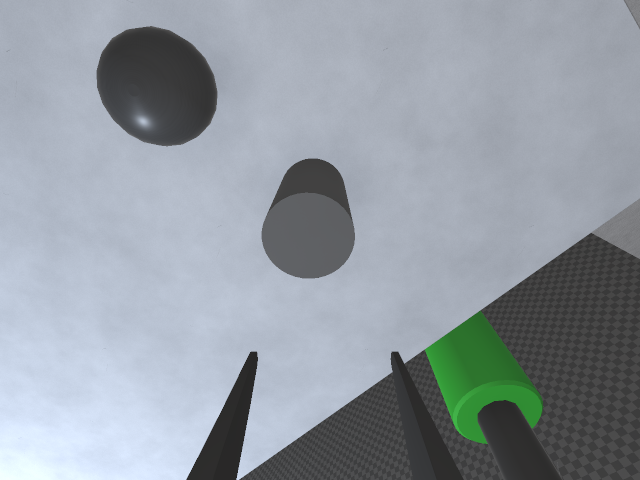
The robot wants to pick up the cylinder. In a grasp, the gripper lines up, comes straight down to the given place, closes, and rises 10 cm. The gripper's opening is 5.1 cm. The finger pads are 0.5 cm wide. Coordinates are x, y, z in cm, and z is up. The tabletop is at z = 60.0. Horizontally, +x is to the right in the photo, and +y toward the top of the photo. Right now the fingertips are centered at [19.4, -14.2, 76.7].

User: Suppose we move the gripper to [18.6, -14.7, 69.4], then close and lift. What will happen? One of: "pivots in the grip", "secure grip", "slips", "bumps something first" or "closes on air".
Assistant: slips

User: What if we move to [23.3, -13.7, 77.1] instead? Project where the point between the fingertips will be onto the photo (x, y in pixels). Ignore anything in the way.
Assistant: [429, 354]

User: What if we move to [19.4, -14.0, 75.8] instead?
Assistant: [324, 337]

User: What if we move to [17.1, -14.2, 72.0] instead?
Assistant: [277, 289]

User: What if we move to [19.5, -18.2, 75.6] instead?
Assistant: [325, 406]

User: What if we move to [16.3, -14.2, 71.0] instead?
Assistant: [265, 279]

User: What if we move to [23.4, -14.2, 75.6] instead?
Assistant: [421, 336]

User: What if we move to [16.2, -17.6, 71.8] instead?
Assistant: [265, 341]
